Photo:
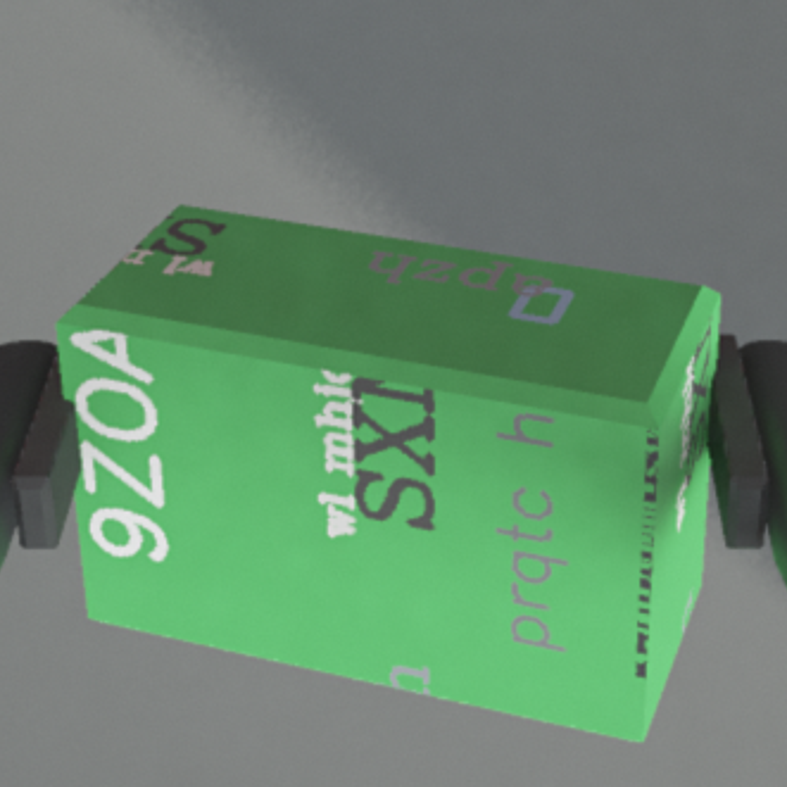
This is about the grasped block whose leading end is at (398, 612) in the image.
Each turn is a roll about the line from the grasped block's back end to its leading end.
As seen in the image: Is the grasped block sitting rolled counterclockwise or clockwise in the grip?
Clockwise

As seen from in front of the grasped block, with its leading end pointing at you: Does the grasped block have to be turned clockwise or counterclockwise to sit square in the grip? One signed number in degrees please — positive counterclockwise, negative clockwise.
-18

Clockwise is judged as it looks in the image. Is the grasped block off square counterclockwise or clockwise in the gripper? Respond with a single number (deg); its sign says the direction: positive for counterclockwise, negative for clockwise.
-18
